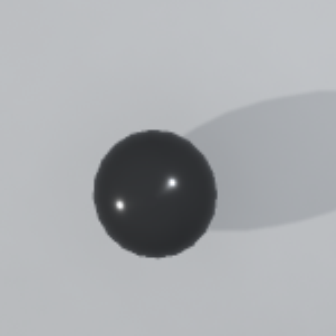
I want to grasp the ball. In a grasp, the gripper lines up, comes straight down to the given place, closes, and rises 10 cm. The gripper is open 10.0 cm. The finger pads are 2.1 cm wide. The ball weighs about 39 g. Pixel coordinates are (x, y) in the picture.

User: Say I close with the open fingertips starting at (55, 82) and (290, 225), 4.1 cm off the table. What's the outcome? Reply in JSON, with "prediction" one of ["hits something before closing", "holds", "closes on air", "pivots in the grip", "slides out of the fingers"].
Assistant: {"prediction": "slides out of the fingers"}
